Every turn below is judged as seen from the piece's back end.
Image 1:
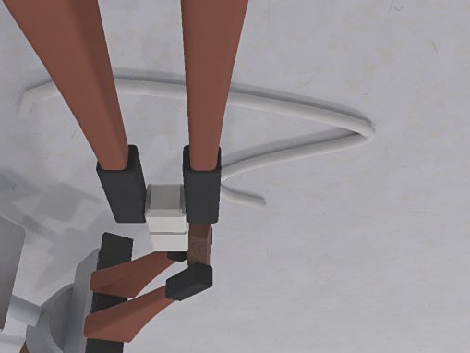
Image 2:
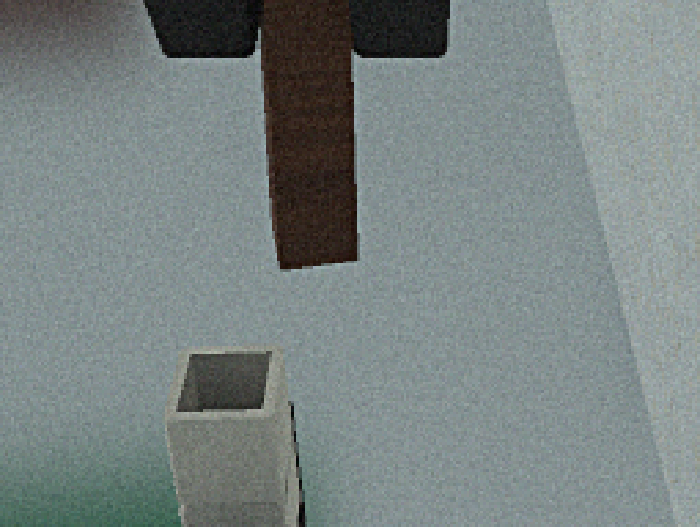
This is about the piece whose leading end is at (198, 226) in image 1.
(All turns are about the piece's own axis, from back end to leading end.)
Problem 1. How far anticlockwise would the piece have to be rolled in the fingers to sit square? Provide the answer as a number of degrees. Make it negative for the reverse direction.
-12

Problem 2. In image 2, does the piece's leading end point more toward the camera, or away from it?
away
